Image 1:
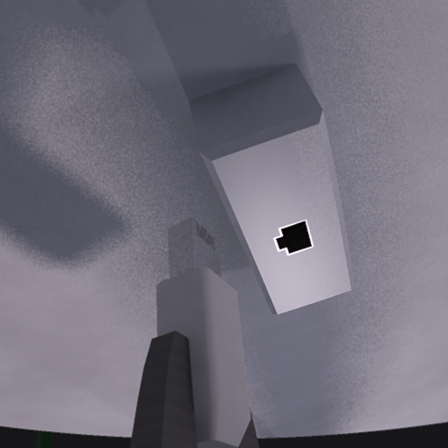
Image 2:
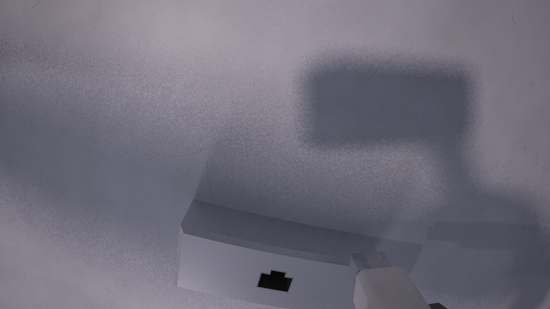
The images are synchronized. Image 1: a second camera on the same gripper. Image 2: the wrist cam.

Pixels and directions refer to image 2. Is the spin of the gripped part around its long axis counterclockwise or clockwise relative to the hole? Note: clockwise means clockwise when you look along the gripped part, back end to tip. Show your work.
Across its tip, its midline runs from x=349, y=261 to x=381, y=259
Matched to the hole, that would run from x=350, y=258 to x=380, y=263
So it's rolled about 15° counterclockwise
Final answer: counterclockwise
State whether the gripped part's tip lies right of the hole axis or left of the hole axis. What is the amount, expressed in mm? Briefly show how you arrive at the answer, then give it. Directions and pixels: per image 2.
Tip at x=366, y=260, hole at x=274, y=282
Gap along the axis ≈ 9.9 mm
Pushed straight in, it lands at x=358, y=245
Its miss has a component of 90.8 px right
Scale that way ≈ 2.67 px/mm
Offset = 90.8 / 2.67 = 34.0 mm
Final answer: 34.0 mm right
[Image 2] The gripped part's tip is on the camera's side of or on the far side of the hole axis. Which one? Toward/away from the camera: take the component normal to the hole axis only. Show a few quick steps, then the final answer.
Image 2: tip at x=366, y=260, hole at x=274, y=282
Image 1: tip at x=193, y=234, hole at x=296, y=237
Let g be the gap along the axis, d the offset away from image 2's camera, and s the offset to the right in image 2
s ≈ 34.0 mm
In image 2 it looks -5.4 mm out along the axis: 0.65 g + 0.74 d - 0.16 s = -5.4
In image 1 it looks -8.8 mm out along the axis: 0.79 g - 0.28 d - 0.55 s = -8.8
Solving: g = 9.6 mm, d = -8.4 mm
Final answer: camera's side
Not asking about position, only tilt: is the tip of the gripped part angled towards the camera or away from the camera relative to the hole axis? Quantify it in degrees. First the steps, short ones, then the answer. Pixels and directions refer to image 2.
If it were straight, the gripped part would be seen about 41° from end-on
It's seen about 35° from end-on
Its back end leans 41 - 35 = 6° towards the camera, so its tip points away from the camera
Final answer: 6 deg away
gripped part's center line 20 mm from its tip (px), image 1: x=198, y=307
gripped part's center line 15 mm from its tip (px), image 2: x=378, y=285
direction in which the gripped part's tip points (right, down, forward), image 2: [0.00, -0.20, 0.98]
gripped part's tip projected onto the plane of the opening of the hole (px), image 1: x=188, y=205
